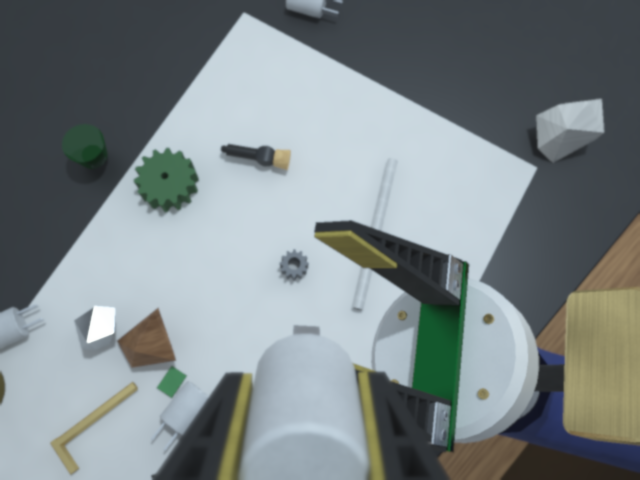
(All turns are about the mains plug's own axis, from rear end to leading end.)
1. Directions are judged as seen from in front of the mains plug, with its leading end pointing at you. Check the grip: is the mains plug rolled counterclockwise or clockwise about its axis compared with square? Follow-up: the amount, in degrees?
4 degrees counterclockwise
